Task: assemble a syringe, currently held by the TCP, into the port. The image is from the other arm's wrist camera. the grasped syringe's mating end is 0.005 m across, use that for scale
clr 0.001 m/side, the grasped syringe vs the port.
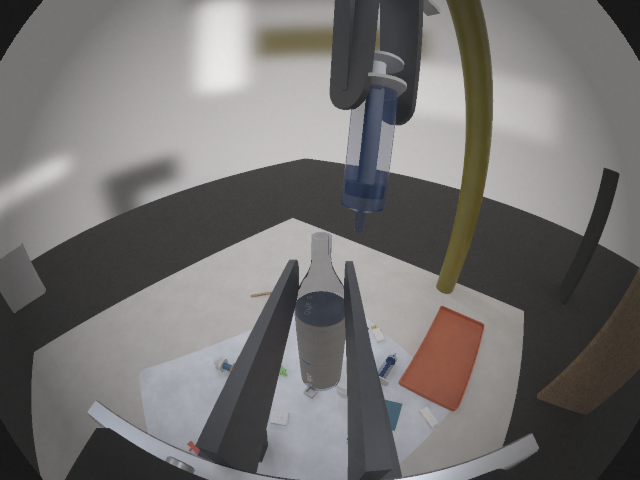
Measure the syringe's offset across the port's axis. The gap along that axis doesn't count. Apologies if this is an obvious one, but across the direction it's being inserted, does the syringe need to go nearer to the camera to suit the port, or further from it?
nearer
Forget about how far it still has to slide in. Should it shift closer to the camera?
Yes
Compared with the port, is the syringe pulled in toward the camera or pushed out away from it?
Pushed out
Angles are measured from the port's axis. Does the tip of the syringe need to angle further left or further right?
Further right
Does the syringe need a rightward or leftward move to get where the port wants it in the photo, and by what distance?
Leftward, 18.1 mm
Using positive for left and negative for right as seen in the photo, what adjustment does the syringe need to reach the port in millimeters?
+18.1 mm
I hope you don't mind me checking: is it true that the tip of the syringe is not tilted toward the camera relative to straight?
No
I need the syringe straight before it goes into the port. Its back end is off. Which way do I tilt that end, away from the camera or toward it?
Toward the camera.
